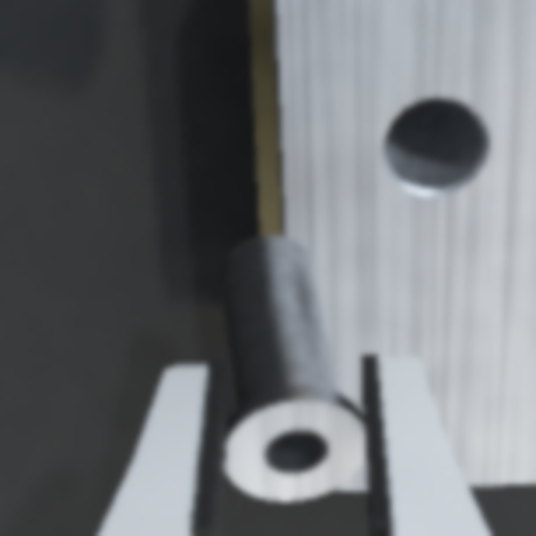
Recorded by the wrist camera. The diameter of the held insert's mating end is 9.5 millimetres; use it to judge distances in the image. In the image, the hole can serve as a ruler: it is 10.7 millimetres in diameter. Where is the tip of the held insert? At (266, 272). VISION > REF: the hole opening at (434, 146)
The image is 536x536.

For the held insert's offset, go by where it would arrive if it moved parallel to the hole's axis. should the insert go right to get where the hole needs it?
yes
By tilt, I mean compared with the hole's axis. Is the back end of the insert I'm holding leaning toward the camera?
No.
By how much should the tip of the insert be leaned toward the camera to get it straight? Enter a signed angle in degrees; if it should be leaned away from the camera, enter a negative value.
-11°
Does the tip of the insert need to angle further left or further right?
Further right
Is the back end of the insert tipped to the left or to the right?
right
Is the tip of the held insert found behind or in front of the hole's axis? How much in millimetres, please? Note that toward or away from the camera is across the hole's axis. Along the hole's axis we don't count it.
Behind, 7.6 mm
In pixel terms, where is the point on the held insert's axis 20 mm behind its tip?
(290, 413)
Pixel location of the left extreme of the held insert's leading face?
(219, 279)
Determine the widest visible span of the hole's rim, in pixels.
102 px
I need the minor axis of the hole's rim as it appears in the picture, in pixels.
91 px
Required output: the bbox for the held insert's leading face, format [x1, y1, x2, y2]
[219, 235, 312, 307]
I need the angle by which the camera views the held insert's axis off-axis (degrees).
41 deg
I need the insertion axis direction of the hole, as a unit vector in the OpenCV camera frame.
[-0.08, -0.50, 0.86]
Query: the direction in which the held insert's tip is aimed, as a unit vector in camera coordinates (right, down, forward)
[-0.17, -0.64, 0.75]
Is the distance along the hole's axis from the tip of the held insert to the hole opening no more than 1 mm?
No
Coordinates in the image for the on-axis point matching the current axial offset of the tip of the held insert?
(444, 185)
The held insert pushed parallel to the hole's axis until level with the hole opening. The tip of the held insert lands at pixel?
(266, 230)
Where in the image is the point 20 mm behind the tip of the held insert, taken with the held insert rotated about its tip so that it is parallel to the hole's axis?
(267, 384)
